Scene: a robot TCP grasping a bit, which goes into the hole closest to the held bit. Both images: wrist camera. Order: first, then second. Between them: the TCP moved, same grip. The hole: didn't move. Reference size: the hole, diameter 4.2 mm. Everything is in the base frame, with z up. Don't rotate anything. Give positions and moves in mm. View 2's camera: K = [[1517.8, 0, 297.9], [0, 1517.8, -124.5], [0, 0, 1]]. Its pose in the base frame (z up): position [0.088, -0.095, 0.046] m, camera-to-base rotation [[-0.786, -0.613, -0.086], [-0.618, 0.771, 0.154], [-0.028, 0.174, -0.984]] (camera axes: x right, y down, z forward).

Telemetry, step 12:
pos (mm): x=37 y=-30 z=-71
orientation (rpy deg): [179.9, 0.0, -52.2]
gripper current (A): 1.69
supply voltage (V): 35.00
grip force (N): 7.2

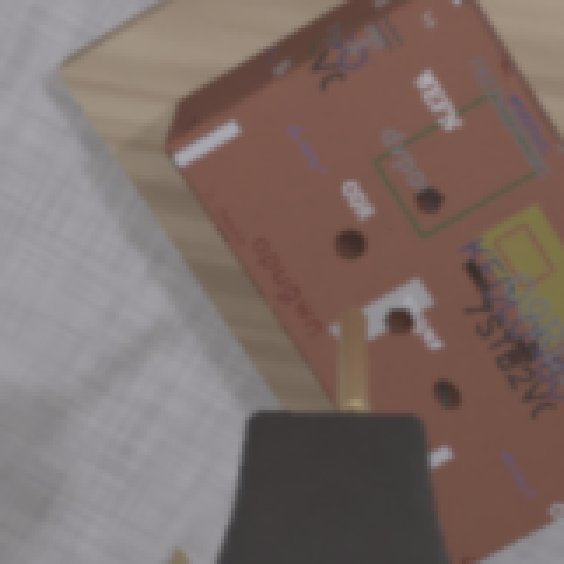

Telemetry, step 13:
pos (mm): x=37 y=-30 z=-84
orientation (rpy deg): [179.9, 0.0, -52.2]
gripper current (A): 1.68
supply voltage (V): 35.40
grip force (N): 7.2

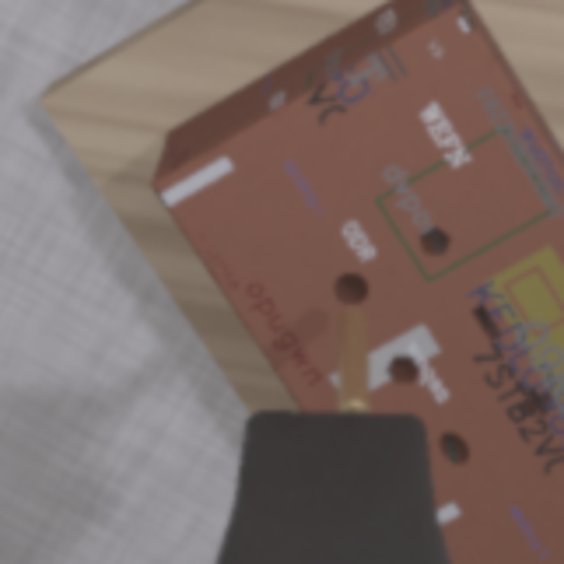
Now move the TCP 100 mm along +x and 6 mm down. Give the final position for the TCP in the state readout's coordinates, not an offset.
x=137 y=-30 z=-90
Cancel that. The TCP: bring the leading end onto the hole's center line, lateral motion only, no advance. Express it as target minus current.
x=0 y=0 z=0
